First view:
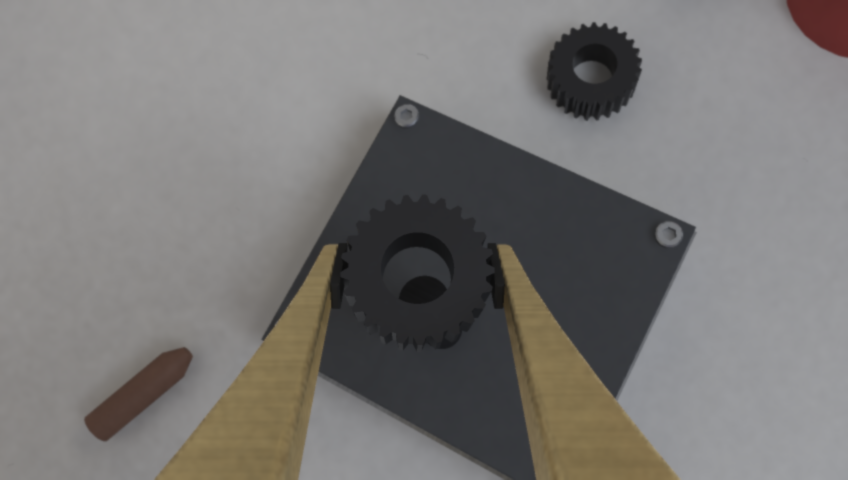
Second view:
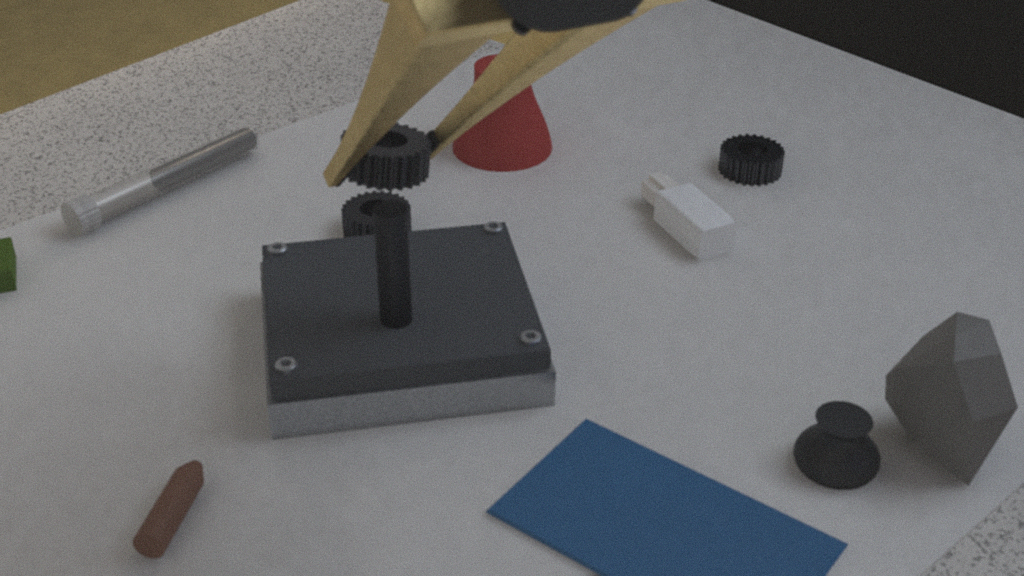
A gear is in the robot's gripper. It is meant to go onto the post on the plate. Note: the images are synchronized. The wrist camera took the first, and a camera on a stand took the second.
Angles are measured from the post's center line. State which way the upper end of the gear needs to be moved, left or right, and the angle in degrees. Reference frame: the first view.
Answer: Left, 8 degrees

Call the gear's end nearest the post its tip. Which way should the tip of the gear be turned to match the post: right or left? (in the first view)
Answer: Right

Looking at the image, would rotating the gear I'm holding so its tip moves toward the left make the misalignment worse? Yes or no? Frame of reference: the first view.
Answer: Yes

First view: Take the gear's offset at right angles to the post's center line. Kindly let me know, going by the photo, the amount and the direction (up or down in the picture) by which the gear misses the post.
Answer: Up, 2 mm

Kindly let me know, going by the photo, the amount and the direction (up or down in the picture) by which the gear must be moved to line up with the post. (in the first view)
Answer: Down, 2 mm

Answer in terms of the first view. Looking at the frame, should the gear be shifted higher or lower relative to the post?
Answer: Lower
